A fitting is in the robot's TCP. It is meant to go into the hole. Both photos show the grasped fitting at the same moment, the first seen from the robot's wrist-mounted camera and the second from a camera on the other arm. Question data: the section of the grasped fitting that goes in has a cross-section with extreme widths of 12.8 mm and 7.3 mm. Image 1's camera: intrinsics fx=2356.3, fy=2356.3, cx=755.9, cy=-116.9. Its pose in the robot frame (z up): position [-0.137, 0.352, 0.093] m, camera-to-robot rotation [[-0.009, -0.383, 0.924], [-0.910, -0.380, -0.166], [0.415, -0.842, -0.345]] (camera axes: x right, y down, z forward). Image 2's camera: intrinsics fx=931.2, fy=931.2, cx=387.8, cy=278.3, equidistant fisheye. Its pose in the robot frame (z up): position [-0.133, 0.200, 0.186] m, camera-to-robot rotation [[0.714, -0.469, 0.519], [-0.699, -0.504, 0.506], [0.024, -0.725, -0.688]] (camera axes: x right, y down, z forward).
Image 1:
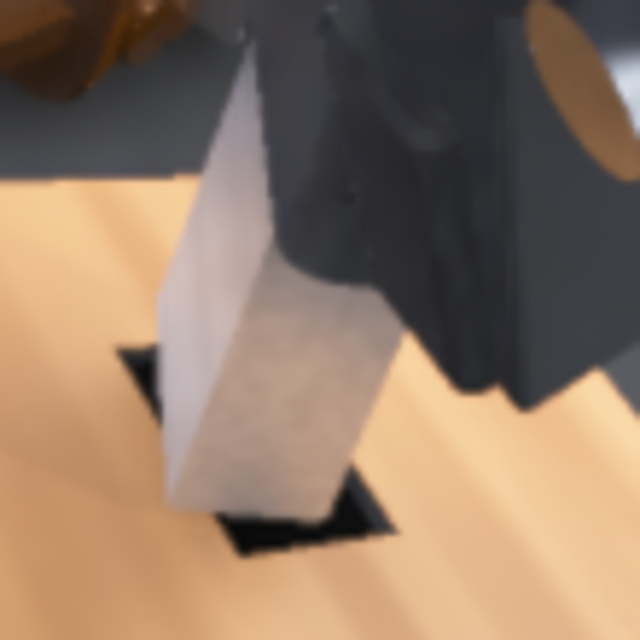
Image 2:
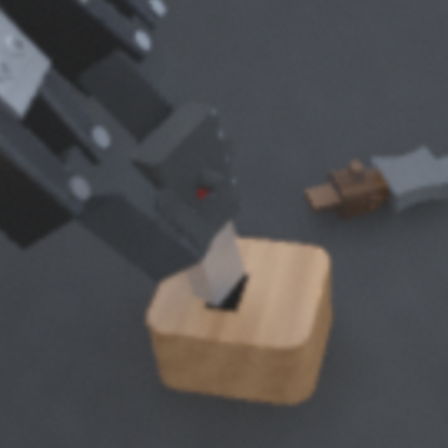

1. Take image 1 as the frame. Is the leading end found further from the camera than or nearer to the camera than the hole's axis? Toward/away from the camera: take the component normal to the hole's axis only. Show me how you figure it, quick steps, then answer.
Image 1: leading end at (234, 414), hole at (254, 439)
Image 2: leading end at (220, 285), hole at (227, 290)
Let g be the gap along the axis, d the offset away from image 1's camera, and s the offset to the right in image 1
s ≈ -1.3 mm
In image 1 it looks 0.7 mm out along the axis: 0.8 g + 0.6 d = 0.7
In image 2 it looks -1.6 mm across the axis (right is positive): 0.88 d + 0.47 s = -1.6
Solving: g = 1.7 mm, d = -1.1 mm
Answer: nearer

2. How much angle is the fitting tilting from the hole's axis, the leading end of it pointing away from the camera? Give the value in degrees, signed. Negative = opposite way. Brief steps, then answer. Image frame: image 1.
Leading end at (234, 414)
10 mm back along its center line: (295, 261)
If it were straight, that would be at (308, 248)
The difference has a component of 15.2 px nearer to the camera
At about 12.11 px/mm, that's 15.2 / 12.11 = 1.3 mm
Its tail end leans asin(1.3 / 10) = 7° that way, so its leading end points further from the camera
Answer: 7

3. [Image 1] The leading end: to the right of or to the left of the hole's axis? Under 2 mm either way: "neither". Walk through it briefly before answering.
Leading end at (234, 414), hole at (254, 439)
Gap along the axis ≈ 1.7 mm
Pushed straight in, it lands at (222, 442)
Its miss has a component of 28.2 px to the left
Scale that way ≈ 20.96 px/mm
Offset = 28.2 / 20.96 = 1.3 mm
Answer: neither

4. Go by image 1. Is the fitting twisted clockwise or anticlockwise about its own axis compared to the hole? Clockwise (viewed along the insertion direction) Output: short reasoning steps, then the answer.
Across its leading end, its midline runs from (161, 407) to (305, 421)
Matched to the hole, that would run from (167, 427) to (299, 402)
So it's rolled about 20° clockwise
Answer: clockwise

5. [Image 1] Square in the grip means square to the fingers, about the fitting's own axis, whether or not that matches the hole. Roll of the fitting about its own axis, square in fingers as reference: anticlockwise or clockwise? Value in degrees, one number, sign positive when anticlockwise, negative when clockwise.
-26

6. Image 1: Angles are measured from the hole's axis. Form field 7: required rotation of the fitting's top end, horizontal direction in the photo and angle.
Right, 2°

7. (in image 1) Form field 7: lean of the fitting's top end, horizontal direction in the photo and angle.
Left, 2°

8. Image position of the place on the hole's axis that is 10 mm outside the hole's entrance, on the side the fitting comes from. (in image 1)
(327, 277)

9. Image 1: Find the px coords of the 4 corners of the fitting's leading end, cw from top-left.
(157, 315), (295, 331), (317, 520), (167, 508)

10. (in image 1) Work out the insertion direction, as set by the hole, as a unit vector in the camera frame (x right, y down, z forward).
[-0.41, 0.84, 0.34]

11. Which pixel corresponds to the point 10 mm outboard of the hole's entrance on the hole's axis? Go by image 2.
(223, 261)

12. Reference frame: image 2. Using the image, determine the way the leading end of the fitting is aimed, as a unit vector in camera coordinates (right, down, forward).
[0.09, 0.68, 0.73]

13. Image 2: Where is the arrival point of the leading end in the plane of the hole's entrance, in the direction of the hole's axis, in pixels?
(220, 290)
